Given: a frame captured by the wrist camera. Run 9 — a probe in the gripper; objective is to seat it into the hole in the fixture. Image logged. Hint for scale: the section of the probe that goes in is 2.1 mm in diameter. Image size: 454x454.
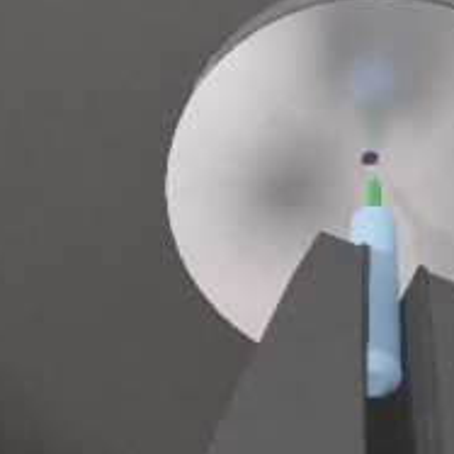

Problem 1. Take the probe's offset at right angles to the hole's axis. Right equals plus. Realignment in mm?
-0.7 mm
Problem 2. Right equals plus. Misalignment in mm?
0.7 mm
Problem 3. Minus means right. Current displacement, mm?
-0.7 mm
